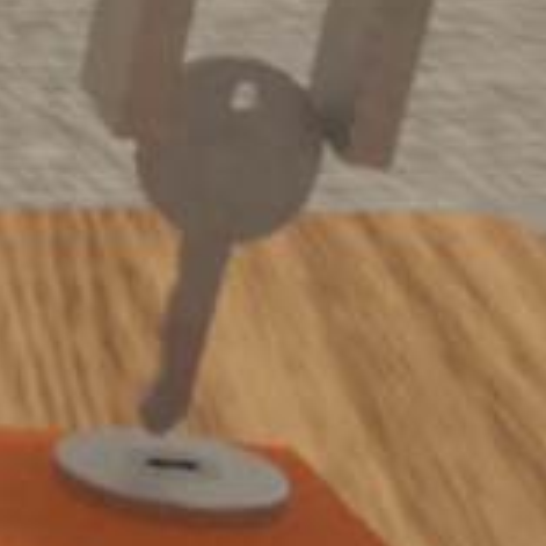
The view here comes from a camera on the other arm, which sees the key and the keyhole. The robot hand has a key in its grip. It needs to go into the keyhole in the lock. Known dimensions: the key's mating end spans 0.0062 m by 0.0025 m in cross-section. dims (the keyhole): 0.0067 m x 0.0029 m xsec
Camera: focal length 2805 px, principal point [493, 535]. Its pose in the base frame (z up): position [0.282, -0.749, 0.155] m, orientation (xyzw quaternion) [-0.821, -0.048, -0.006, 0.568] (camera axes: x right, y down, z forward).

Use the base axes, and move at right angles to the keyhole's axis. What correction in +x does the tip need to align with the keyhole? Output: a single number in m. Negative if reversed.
0.003

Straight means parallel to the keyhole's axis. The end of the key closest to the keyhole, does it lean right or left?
It leans left.

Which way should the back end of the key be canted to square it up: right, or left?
It should be canted left.

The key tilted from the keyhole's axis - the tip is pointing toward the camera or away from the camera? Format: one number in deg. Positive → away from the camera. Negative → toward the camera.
-2

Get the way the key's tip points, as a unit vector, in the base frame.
[-0.22, -0.10, -0.97]

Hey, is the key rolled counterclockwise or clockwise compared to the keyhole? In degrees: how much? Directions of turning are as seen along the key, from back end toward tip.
Can't tell exactly from this view: somewhere between 16° clockwise and 17° counterclockwise. A closer look or another angle would help.

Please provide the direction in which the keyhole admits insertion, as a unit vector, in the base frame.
[-0.13, -0.06, -0.99]
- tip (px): [152, 431]
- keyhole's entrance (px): [172, 464]
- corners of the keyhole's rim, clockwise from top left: [143, 459], [195, 462], [201, 470], [150, 466]
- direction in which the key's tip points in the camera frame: [-0.29, 0.92, 0.26]
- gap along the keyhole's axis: 0.003 m
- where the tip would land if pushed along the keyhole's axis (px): [148, 456]
